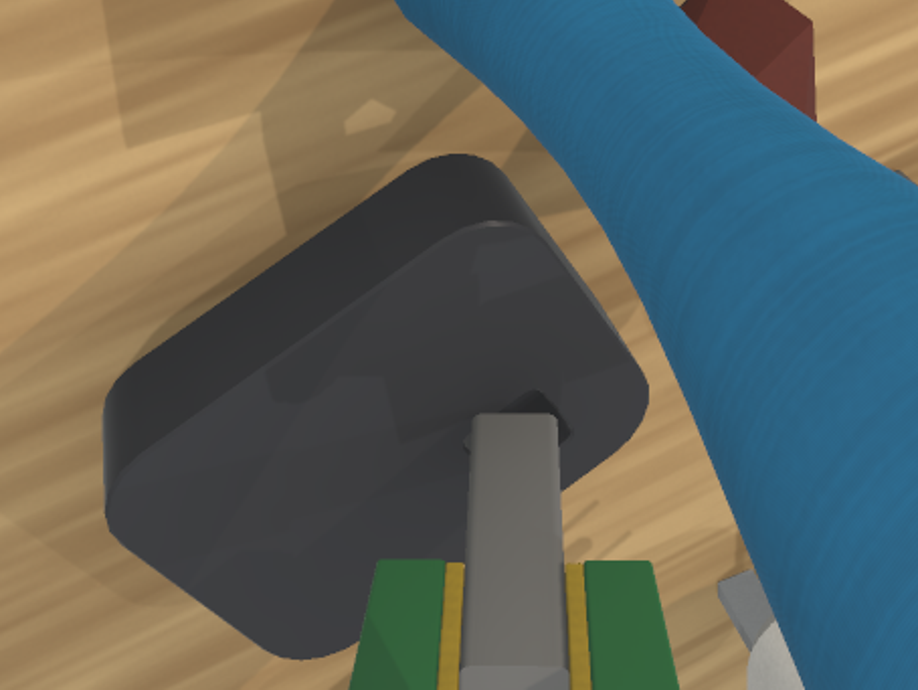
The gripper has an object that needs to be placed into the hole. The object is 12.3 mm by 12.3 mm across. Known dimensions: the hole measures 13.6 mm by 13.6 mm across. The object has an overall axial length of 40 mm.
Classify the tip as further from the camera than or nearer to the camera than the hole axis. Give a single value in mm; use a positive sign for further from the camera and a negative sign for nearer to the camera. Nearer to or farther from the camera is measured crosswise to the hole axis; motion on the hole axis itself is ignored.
-2.9
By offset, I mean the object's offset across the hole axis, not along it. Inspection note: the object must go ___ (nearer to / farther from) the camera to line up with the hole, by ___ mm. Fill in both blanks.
Farther from, 2.9 mm
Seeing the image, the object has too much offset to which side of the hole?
The left
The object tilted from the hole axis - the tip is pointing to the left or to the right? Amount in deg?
17 degrees right
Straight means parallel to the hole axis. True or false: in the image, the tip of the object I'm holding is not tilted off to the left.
True
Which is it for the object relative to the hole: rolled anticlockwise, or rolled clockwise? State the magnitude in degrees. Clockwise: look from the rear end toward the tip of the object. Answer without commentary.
31 degrees clockwise
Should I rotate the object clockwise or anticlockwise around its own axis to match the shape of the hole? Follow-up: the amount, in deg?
31 degrees anticlockwise
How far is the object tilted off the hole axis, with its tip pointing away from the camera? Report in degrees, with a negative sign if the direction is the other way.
11
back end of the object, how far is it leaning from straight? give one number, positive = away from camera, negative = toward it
-11°
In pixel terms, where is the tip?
(514, 448)
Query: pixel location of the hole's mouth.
(519, 438)
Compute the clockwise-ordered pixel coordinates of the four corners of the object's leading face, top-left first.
(472, 413), (557, 414), (556, 482), (473, 482)
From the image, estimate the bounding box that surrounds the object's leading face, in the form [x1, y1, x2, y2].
[472, 413, 557, 482]
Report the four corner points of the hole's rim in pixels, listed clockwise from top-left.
(460, 442), (536, 387), (576, 435), (504, 488)
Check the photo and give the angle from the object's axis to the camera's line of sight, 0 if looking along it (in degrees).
42
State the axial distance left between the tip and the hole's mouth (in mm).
3.6
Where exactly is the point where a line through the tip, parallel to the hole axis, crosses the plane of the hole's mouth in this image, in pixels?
(506, 430)
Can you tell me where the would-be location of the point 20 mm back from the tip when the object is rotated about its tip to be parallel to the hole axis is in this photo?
(566, 563)
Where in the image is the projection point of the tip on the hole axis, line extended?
(528, 456)
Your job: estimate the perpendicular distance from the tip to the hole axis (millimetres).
3.2
